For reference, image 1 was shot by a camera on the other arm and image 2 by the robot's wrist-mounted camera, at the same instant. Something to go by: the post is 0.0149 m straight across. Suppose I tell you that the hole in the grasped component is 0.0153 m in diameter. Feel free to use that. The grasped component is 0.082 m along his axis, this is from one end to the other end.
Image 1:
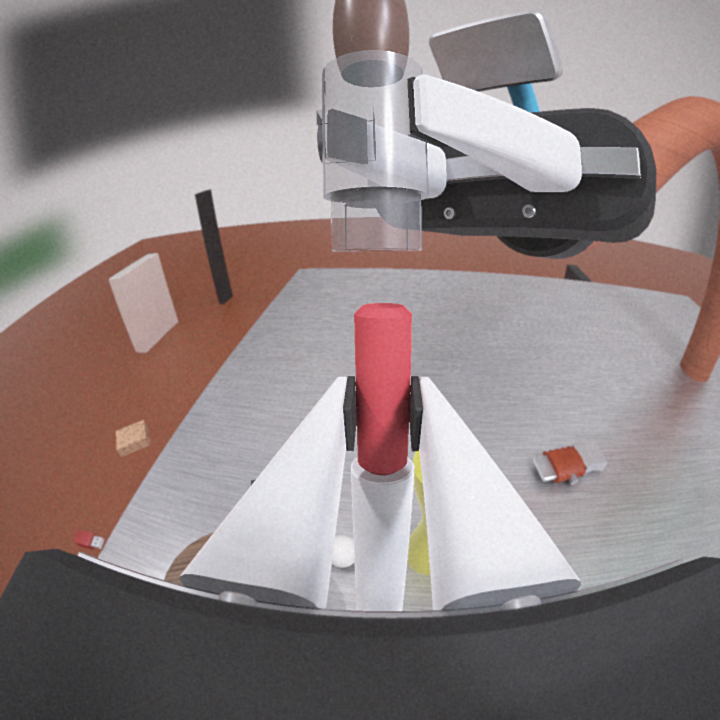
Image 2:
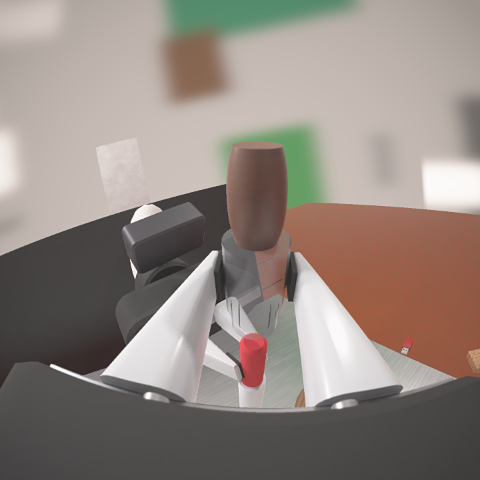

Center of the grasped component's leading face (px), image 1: [376, 250]
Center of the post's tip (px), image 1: [382, 305]
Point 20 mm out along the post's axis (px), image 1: [381, 227]
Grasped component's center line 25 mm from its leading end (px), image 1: [374, 153]
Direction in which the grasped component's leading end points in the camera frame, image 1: [0.02, 0.96, 0.28]
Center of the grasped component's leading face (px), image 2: [254, 322]
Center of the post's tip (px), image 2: [253, 341]
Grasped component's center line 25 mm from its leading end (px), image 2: [255, 285]
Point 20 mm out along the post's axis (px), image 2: [254, 318]
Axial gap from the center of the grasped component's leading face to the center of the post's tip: 14.1 mm
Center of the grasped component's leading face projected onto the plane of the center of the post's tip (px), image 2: [253, 338]
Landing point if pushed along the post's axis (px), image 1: [377, 306]
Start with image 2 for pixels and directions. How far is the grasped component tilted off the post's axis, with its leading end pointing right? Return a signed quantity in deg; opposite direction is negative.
0
